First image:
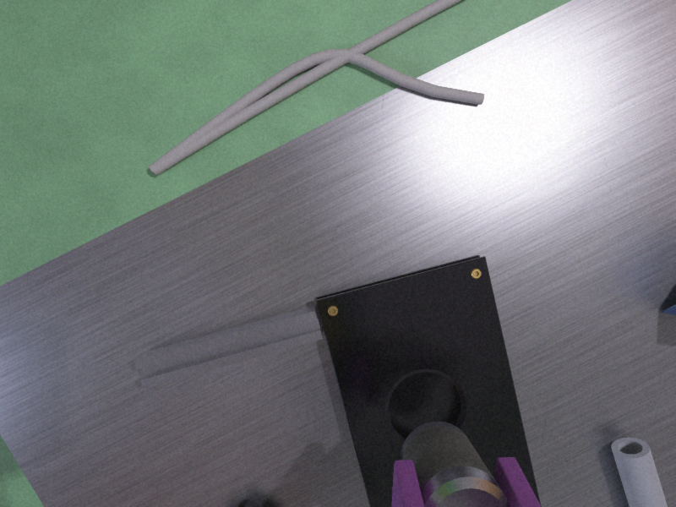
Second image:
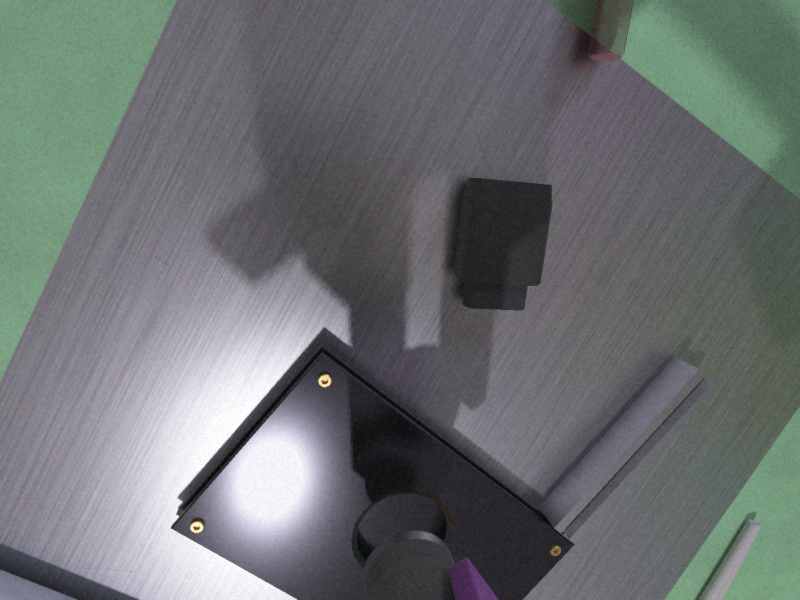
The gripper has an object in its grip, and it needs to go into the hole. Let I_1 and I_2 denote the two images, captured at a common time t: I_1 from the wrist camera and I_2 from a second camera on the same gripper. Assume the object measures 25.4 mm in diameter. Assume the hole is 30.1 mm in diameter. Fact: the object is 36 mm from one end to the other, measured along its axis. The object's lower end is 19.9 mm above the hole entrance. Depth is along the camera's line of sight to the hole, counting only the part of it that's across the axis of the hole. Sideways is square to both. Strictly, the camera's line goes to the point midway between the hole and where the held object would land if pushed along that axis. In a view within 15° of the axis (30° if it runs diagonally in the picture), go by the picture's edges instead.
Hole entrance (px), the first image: (425, 409)
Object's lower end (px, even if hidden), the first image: (435, 452)
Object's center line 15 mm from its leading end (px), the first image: (447, 478)
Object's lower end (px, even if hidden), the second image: (406, 565)
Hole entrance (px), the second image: (403, 535)
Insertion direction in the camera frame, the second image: [-0.18, -0.23, 0.96]
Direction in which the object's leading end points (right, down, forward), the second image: [-0.18, -0.22, 0.96]
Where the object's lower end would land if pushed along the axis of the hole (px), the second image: (395, 519)
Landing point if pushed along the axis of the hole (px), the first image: (421, 425)
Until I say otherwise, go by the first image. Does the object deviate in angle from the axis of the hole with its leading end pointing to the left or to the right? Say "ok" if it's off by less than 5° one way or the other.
ok
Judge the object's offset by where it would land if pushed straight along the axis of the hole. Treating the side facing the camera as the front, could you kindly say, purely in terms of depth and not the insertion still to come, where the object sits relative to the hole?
Behind it
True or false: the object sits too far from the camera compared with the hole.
True
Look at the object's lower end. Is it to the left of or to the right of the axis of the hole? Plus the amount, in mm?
Left, 5 mm
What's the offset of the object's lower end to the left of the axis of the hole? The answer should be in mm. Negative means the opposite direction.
5
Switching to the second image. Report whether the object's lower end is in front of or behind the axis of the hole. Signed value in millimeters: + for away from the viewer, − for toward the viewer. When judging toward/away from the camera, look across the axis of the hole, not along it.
-7
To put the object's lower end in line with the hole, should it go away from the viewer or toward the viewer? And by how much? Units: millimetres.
Away, 7 mm
